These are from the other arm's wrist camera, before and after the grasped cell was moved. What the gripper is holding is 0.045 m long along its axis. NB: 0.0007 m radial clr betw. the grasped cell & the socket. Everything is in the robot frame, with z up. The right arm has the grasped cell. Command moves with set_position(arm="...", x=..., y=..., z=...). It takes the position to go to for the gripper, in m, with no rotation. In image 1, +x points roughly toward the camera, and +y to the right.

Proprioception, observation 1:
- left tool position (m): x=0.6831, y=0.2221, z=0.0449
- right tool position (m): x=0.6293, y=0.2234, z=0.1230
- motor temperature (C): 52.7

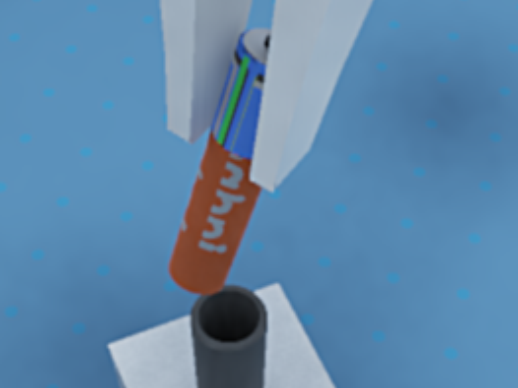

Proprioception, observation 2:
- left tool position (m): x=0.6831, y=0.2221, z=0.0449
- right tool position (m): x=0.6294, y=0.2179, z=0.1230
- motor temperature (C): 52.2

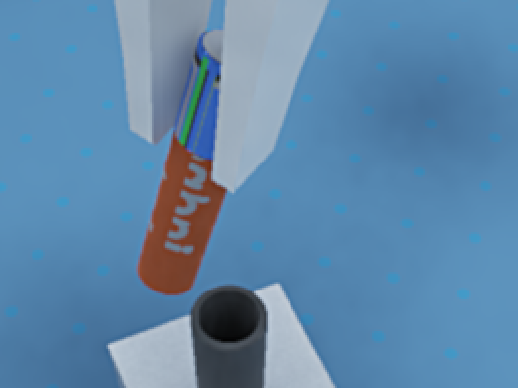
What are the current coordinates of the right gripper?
x=0.6294, y=0.2179, z=0.1230
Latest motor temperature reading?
52.2 C
